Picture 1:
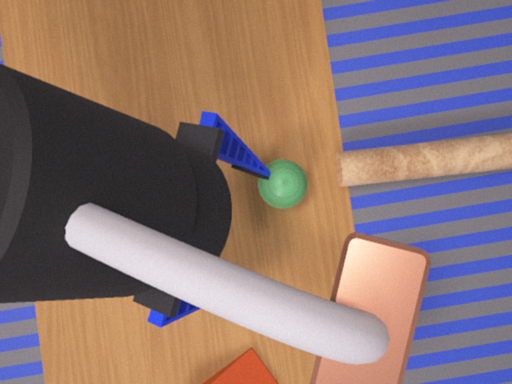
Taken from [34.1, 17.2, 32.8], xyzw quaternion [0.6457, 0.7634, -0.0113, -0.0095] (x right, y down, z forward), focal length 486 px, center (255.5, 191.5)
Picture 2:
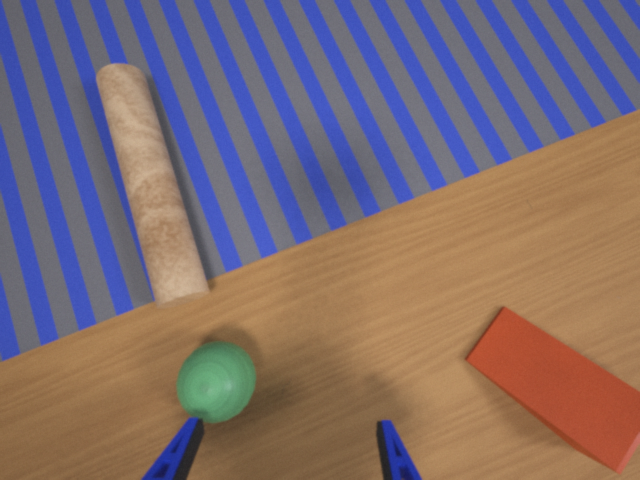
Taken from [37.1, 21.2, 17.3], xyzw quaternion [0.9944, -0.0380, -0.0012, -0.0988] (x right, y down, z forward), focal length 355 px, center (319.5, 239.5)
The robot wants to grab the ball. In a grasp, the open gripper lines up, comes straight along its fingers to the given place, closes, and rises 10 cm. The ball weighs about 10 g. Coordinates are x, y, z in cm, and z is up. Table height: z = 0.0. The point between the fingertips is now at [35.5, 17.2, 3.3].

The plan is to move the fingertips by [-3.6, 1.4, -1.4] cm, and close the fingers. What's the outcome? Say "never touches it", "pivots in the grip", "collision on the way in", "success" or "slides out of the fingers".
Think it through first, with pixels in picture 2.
Open fingertips: [127, 383] and [279, 385]
Their height above the table: 1.9 cm
Way in: clear.
The fingers overlap it by 1.3 cm from their tips.
Width at the pads: 3.0 cm
Once gripped, the pads press on it about 15° from head-on.
Weight: about 10 g
Center of mass: [217, 380]
The pads can hold that.
Answer: success

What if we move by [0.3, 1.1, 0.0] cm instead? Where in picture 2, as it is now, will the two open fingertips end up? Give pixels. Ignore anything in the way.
[211, 391] and [380, 393]

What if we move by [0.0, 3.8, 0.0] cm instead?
[203, 320] and [365, 321]

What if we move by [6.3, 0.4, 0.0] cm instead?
[374, 399] and [545, 401]

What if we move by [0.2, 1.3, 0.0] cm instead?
[207, 387] and [376, 389]
